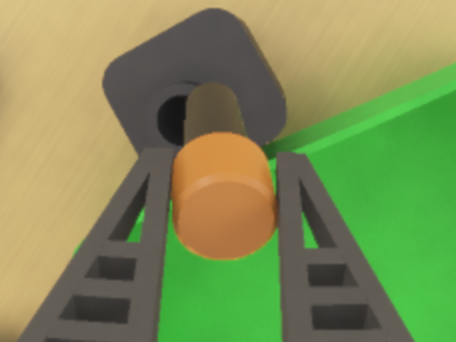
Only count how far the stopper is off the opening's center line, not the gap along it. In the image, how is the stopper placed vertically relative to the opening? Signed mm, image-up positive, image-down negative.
+6.2 mm

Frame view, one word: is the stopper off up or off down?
up

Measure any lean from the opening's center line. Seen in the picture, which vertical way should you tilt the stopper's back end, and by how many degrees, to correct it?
Up, 22°

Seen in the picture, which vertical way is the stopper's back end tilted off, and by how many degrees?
Down, 22°

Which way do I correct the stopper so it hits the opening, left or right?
left

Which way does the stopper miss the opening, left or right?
right

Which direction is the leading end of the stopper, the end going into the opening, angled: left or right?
left

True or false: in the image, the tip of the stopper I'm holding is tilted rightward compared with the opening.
False

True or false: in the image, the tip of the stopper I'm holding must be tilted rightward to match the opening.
True
